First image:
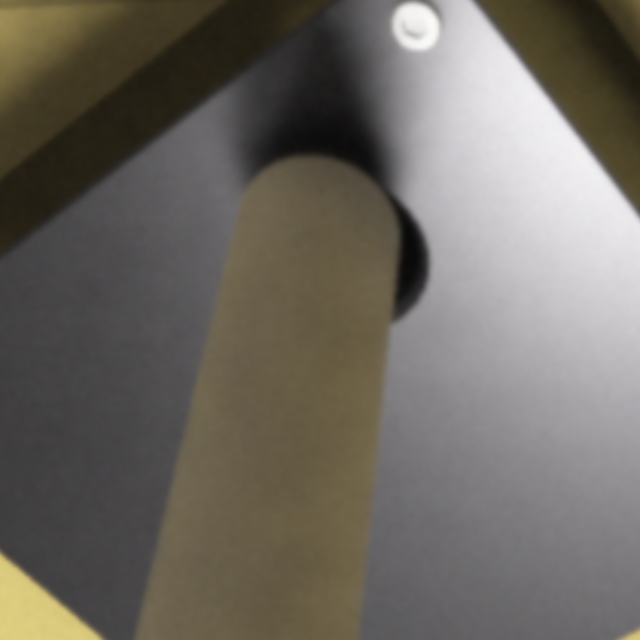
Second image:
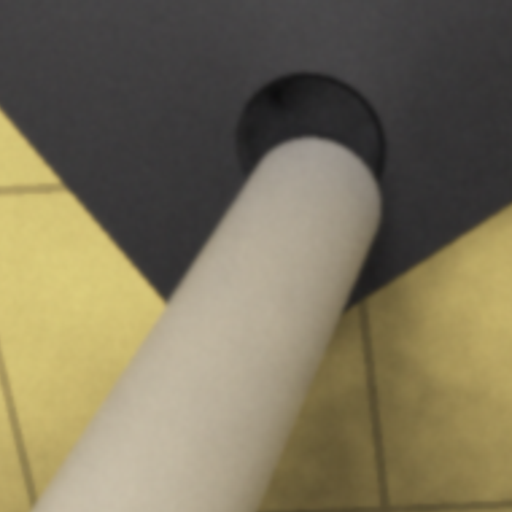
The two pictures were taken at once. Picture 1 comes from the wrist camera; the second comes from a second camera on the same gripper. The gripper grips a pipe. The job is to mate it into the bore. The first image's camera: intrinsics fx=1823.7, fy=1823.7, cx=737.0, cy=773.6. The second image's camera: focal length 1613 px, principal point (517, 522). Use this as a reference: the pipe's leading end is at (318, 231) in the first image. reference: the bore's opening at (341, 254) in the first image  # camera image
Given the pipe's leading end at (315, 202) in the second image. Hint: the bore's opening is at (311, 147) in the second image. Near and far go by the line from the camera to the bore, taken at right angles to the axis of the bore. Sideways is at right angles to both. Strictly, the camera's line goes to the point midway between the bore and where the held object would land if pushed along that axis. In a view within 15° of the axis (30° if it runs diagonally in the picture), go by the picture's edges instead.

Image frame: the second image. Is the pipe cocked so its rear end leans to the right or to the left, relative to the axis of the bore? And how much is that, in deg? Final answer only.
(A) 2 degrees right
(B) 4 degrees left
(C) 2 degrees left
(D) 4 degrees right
B
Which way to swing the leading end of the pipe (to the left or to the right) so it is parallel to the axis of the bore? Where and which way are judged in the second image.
Left
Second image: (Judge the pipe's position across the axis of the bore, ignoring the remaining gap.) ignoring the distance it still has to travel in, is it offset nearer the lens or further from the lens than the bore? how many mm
further from the lens, 4.3 mm
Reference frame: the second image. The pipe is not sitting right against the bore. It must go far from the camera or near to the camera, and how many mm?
Near to the camera, by 4.3 mm.
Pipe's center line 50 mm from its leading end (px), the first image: (262, 560)
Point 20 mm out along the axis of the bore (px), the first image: (306, 365)
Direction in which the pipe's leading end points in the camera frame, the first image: [-0.08, -0.70, 0.71]
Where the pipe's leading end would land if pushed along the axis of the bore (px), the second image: (319, 188)
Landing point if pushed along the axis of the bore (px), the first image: (327, 207)
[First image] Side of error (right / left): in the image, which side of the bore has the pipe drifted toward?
Left
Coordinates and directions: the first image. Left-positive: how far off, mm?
2.6 mm
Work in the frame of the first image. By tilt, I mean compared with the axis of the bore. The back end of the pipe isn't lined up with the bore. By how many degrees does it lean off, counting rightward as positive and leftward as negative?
+4°
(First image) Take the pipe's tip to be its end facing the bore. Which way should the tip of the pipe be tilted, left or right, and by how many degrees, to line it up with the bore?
Right, 4 degrees
